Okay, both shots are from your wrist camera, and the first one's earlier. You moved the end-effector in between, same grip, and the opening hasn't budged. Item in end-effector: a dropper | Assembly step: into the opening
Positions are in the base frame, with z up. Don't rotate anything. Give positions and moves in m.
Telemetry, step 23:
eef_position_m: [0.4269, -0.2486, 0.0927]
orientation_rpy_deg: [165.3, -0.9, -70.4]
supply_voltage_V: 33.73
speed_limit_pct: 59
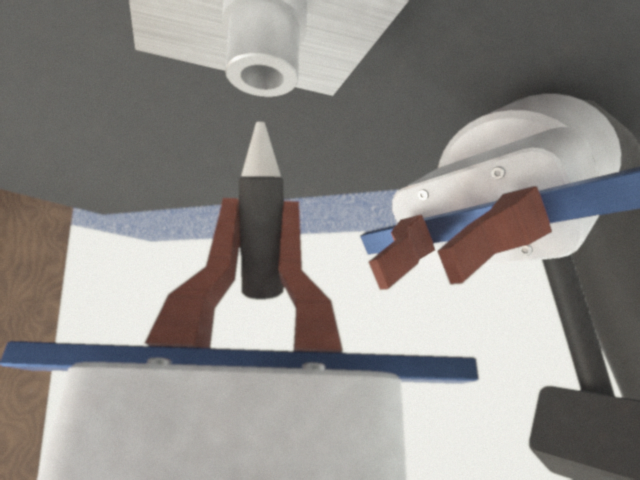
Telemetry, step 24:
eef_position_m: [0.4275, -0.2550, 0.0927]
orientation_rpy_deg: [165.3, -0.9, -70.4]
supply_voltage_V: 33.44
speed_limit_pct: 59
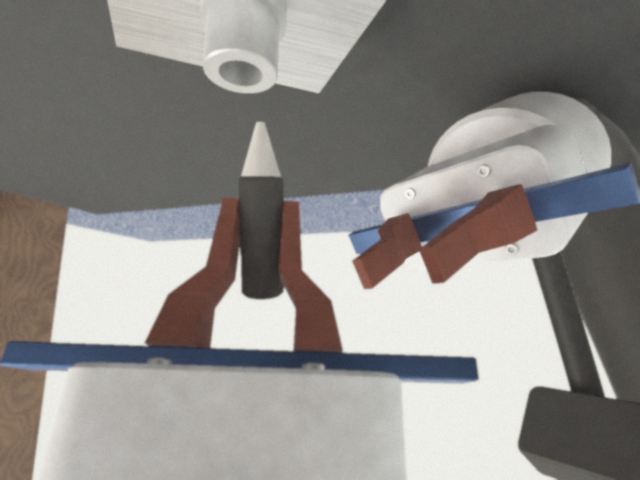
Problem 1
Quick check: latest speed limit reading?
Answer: 59%
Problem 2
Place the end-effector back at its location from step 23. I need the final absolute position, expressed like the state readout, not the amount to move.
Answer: [0.4269, -0.2486, 0.0927]
